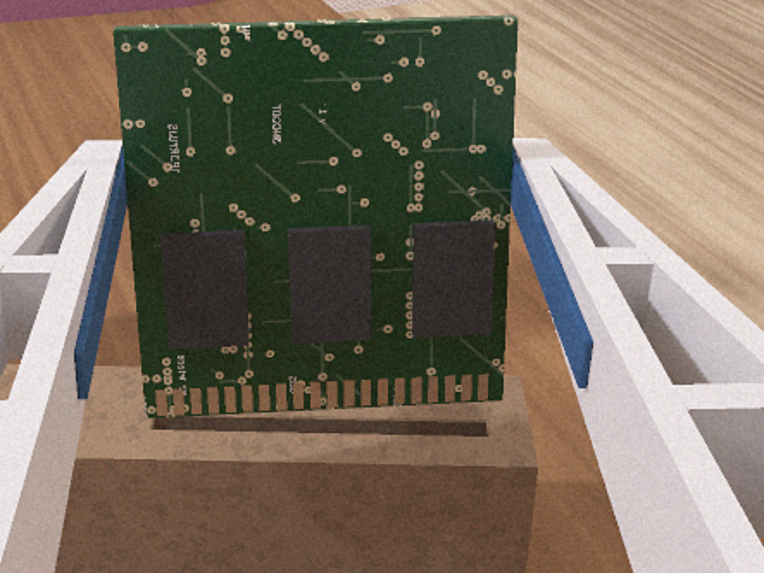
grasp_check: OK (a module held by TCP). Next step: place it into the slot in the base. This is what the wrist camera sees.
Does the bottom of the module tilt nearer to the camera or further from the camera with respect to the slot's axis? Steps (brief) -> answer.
If it were straight, the module would be seen about 51° from end-on
It's seen about 55° from end-on
Its rear end leans 55 - 51 = 4° further from the camera, so its bottom points nearer to the camera
So: nearer
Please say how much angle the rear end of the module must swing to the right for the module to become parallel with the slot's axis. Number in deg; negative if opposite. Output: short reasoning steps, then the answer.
Bottom at (325, 406)
30 mm back along its center line: (320, 176)
If it were straight, that would be at (330, 186)
The difference has a component of 10.2 px to the left
At about 9.13 px/mm, that's 10.2 / 9.13 = 1.1 mm
Its rear end leans asin(1.1 / 30) = 2° that way, so its bottom points to the right
So: 2
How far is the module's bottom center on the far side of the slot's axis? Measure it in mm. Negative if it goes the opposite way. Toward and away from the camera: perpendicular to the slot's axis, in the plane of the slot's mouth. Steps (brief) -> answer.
Bottom at (325, 406), slot at (320, 424)
Gap along the axis ≈ 11.0 mm
Pushed straight in, it lands at (324, 477)
Its miss has a component of 53.2 px nearer to the camera
Scale that way ≈ 5.42 px/mm
Offset = 53.2 / 5.42 = 9.8 mm
So: -9.8
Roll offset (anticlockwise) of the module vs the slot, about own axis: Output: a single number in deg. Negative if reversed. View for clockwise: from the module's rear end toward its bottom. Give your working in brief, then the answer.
Across its bottom, its midline runs from (148, 415) to (499, 397)
Matched to the slot, that would run from (149, 408) to (501, 404)
So it's rolled about 4° anticlockwise
So: 4
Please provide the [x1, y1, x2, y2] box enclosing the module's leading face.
[147, 394, 500, 419]
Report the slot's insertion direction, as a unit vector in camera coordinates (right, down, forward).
[-0.03, 0.90, 0.43]
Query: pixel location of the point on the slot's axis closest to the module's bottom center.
(322, 355)
